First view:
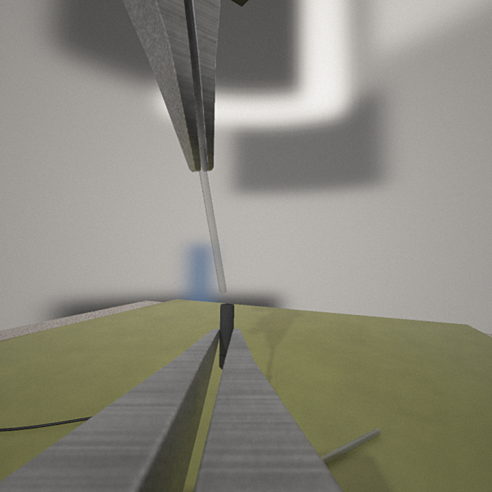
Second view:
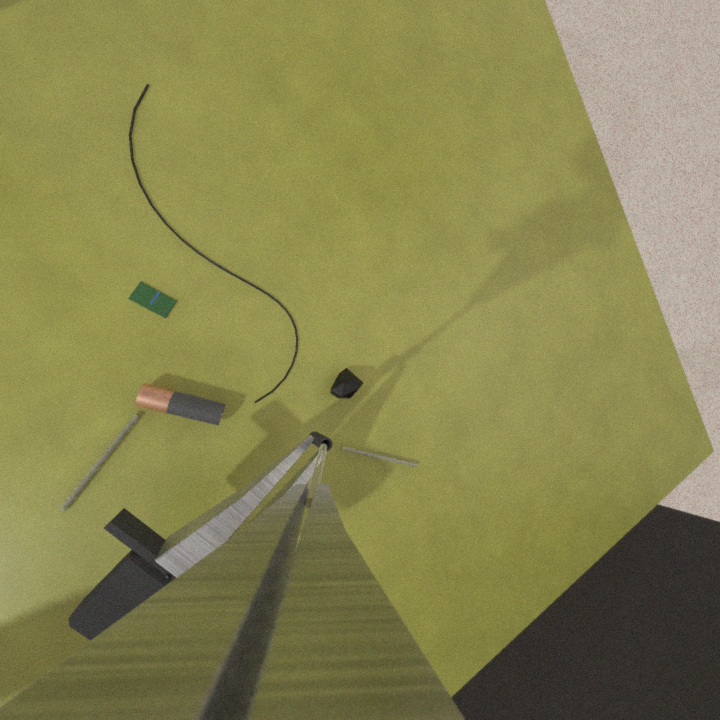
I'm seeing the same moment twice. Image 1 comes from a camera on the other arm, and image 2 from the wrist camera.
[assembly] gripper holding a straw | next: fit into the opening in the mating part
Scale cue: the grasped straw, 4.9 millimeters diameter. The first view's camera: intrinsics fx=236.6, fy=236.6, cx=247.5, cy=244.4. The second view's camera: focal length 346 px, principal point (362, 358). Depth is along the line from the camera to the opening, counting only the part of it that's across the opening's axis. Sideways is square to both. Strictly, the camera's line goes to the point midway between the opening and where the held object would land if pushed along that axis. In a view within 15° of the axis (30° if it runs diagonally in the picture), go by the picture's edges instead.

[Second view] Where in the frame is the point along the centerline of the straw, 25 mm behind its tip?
(321, 457)
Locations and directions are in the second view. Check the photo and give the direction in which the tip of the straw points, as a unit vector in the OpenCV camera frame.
[-0.05, 0.00, 1.00]
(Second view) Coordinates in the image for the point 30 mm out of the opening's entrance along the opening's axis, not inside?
(337, 451)
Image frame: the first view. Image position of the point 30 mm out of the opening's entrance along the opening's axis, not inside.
(228, 260)
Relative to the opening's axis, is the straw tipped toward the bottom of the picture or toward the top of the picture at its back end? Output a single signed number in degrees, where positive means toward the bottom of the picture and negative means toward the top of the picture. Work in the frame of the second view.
14
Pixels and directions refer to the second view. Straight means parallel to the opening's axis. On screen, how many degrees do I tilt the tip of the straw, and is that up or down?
14°, down
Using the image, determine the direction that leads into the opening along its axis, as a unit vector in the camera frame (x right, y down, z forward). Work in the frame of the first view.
[-0.01, 1.00, -0.08]
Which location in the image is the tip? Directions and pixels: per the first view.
(223, 292)
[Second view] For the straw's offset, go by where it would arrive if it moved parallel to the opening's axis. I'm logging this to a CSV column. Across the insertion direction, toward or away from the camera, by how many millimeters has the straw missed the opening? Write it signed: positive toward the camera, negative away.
3.0
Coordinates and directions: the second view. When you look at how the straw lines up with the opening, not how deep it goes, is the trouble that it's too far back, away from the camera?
No
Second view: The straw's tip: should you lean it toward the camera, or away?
toward
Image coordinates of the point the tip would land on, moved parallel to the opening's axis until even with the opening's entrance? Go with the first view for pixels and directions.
(223, 305)
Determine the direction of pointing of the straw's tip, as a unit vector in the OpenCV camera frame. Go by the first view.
[0.14, 0.97, 0.19]
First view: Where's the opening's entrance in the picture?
(227, 304)
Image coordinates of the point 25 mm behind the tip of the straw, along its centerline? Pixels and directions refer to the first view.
(217, 256)
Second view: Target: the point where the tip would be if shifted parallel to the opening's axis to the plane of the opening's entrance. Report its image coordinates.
(320, 445)
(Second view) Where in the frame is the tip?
(323, 447)
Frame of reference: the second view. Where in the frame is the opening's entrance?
(326, 444)
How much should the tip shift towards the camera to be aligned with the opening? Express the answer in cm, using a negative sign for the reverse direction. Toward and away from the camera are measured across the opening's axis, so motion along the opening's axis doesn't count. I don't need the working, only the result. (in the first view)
-0.27
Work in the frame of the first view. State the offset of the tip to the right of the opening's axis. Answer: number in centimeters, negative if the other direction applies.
-0.28
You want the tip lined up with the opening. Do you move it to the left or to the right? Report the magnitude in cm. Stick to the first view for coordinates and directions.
0.28 cm right
